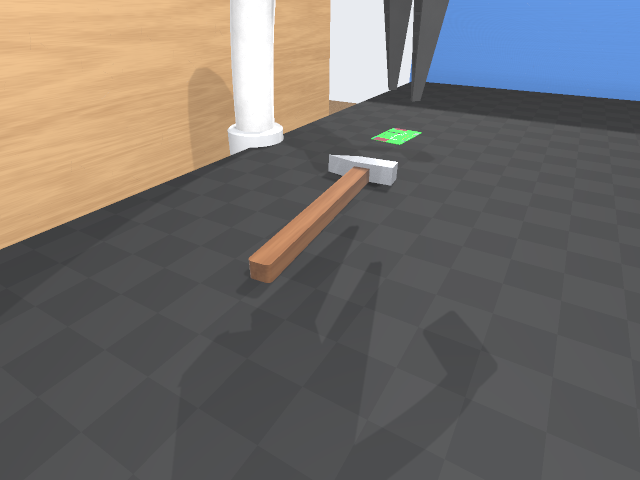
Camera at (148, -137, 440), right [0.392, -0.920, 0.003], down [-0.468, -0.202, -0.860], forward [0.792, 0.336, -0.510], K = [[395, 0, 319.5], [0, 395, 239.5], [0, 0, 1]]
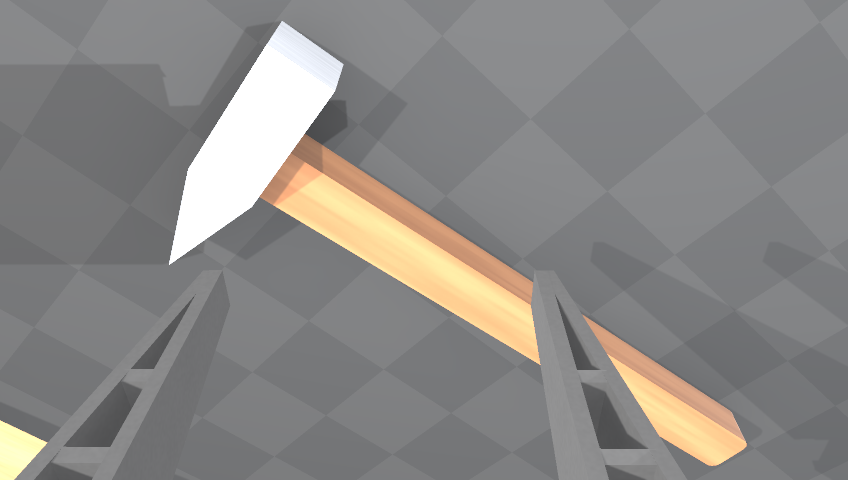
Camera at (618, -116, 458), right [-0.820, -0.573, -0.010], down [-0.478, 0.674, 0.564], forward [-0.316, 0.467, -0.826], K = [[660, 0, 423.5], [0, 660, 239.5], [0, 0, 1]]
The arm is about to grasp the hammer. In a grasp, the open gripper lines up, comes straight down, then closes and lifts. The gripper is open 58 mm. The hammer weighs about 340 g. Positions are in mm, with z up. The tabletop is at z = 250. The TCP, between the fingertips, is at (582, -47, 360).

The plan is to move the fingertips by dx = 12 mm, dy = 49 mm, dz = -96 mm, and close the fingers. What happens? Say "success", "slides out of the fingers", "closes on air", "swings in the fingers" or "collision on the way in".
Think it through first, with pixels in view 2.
Open fingertips: (205, 188) and (375, 188)
Their height above the table: 14 mm
Way in: a finger hits the hammer at (199, 213).
Answer: collision on the way in
